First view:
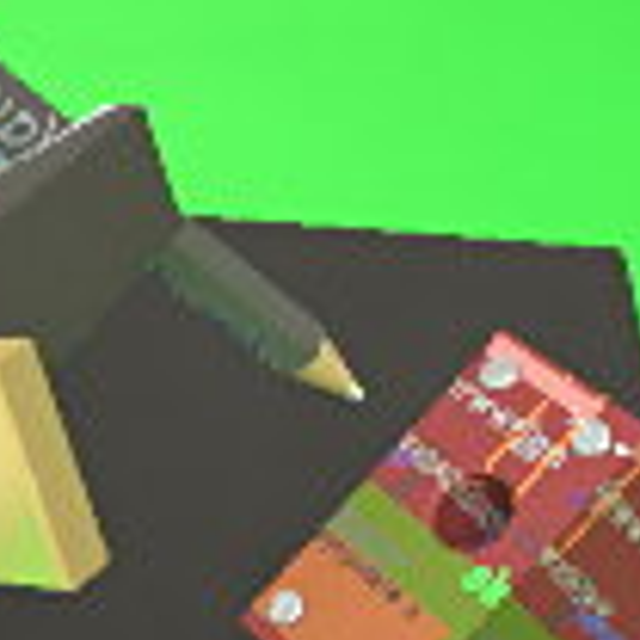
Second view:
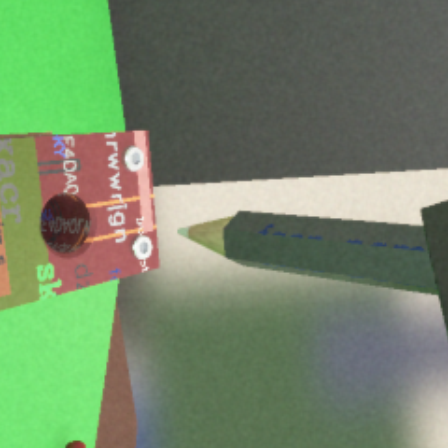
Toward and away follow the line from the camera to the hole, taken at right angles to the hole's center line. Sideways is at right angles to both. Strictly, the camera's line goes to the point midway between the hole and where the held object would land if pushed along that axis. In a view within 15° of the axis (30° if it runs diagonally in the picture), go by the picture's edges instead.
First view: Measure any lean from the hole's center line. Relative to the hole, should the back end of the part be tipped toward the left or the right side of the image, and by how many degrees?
Toward the right side, 5 degrees
